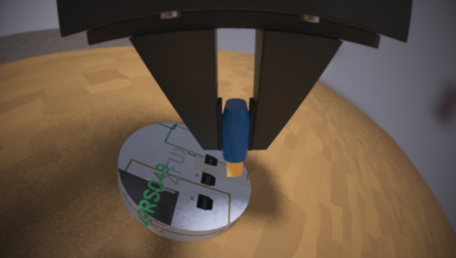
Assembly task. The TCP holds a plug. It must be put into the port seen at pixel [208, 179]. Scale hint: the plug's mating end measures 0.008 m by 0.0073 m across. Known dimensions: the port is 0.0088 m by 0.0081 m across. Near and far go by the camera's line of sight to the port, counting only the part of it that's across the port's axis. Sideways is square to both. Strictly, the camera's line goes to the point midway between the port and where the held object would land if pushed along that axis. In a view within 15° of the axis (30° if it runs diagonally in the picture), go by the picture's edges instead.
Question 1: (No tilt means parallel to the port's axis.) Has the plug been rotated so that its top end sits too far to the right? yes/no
no
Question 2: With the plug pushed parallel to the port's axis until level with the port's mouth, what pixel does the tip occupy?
(222, 188)
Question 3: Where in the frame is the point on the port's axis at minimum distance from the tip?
(218, 161)
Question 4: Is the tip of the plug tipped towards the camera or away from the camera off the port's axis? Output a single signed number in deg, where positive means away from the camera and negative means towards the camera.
10
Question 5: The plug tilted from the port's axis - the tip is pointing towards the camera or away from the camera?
Away
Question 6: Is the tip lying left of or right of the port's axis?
Right
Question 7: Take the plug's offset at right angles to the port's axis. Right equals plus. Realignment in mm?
-9.1 mm
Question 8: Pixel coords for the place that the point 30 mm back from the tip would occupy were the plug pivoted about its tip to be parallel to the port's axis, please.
(264, 123)
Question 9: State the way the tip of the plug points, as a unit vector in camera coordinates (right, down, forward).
[0.00, 0.82, 0.57]
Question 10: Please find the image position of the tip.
(234, 171)
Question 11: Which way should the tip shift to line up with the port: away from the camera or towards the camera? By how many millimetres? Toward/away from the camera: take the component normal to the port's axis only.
0.0 mm
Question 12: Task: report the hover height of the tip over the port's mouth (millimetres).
14.5 mm
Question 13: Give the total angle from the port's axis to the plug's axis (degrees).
24 deg
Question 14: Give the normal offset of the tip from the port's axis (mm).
9.1 mm
